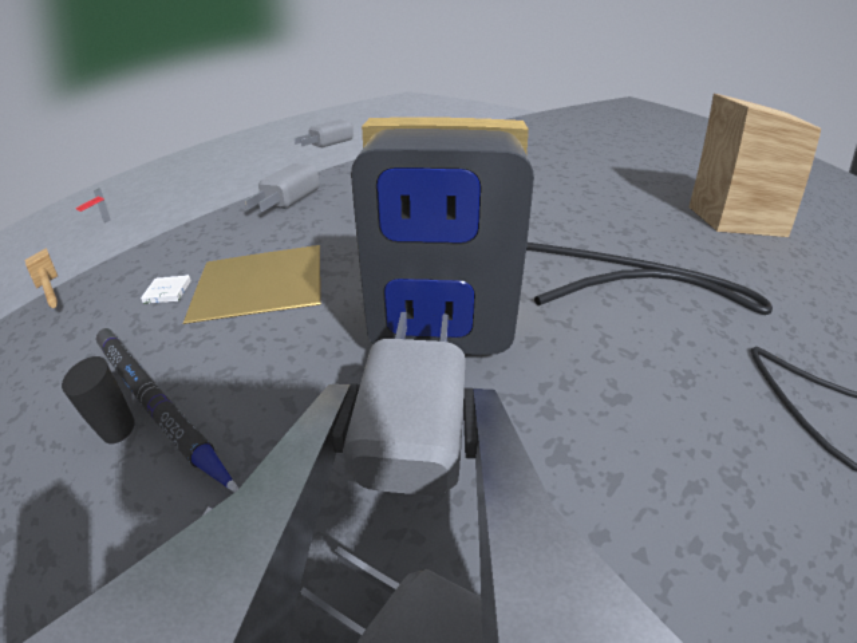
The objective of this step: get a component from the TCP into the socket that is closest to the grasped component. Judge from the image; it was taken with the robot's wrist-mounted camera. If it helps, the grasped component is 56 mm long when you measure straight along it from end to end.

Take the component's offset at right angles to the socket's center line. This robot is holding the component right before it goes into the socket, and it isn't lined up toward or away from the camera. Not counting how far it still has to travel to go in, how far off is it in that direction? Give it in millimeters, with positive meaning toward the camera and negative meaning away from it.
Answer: +1 mm

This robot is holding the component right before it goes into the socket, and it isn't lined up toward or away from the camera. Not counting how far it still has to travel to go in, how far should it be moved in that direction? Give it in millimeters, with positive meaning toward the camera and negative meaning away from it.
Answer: -1 mm

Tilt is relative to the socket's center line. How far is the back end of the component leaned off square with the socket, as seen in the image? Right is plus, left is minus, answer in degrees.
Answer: -2°

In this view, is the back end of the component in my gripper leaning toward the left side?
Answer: Yes

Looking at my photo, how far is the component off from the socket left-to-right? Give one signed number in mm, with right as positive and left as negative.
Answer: -1 mm

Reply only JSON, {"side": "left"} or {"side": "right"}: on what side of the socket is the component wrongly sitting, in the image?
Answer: {"side": "left"}

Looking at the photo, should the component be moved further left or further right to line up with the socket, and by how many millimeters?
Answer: Further right, 1 mm
